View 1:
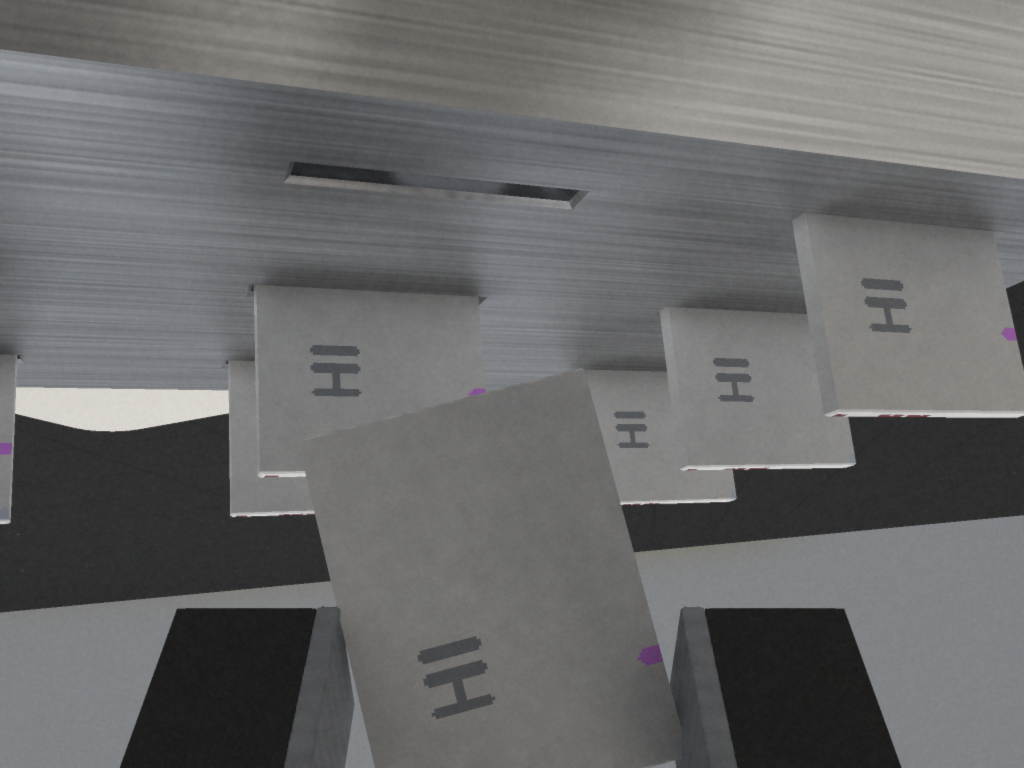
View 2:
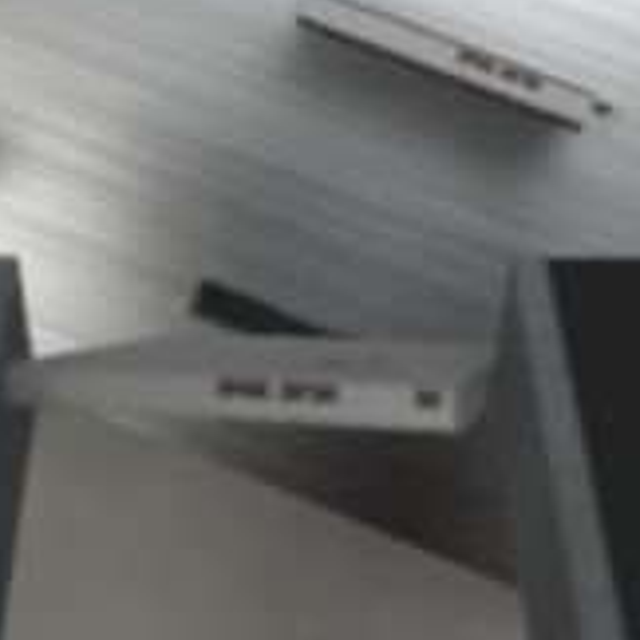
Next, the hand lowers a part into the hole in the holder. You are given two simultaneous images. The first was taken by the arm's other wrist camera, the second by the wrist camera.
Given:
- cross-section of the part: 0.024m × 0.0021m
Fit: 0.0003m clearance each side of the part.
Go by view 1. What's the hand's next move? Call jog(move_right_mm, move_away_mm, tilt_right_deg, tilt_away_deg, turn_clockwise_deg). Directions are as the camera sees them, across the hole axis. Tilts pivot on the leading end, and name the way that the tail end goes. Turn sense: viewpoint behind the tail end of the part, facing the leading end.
jog(1.2, -3.7, -10, -7, 21)

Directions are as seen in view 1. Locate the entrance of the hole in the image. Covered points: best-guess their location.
[442, 187]

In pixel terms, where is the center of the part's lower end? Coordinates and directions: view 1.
[442, 404]

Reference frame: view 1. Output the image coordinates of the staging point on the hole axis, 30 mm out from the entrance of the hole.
[468, 548]

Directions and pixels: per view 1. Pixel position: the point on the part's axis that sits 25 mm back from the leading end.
[518, 706]

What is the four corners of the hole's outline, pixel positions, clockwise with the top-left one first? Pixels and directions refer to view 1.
[295, 165], [582, 193], [569, 206], [290, 180]

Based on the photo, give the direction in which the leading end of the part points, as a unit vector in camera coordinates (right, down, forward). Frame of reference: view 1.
[-0.25, -0.96, 0.11]

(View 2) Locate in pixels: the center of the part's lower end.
[343, 354]

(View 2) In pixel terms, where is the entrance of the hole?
[332, 352]

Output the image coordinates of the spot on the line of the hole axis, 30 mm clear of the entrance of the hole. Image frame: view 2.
[316, 453]

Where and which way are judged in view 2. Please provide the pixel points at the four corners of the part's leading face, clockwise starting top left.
[183, 332], [513, 346], [513, 377], [182, 361]

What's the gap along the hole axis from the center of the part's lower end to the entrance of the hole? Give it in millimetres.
17.7 mm

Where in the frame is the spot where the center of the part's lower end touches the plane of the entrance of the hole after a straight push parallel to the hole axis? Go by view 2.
[349, 309]

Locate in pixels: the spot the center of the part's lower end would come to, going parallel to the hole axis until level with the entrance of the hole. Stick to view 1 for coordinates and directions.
[428, 207]

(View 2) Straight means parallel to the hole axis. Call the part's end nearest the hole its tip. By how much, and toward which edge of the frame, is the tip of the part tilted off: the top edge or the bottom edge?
8° toward the bottom edge
